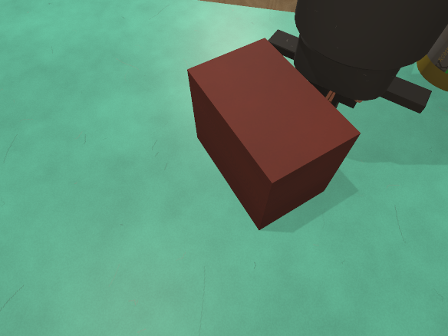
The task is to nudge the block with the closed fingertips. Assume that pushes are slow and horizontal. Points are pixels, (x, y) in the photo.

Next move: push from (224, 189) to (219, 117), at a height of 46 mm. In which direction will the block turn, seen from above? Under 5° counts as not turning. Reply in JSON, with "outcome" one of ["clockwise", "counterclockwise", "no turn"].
{"outcome": "clockwise"}
